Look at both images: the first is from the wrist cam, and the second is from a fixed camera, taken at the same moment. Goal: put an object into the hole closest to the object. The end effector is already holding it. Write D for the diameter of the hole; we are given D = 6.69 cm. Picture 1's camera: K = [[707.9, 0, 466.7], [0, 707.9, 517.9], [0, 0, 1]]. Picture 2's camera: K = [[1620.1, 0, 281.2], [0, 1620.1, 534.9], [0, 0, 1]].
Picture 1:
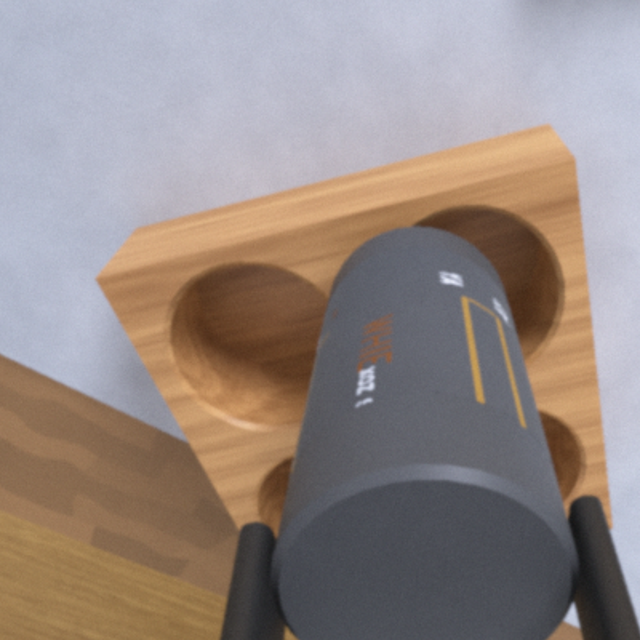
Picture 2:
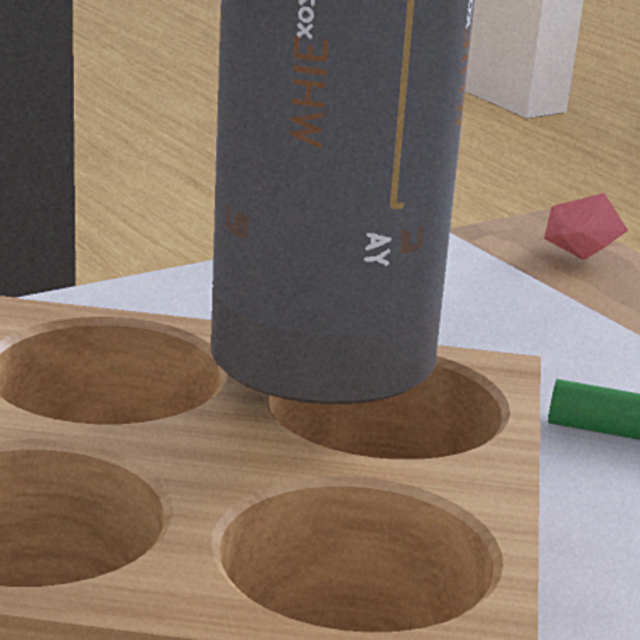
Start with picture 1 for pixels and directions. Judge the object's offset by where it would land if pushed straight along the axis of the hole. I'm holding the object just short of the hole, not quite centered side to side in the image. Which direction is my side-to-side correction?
Rightward.
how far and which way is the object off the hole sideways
20 mm left
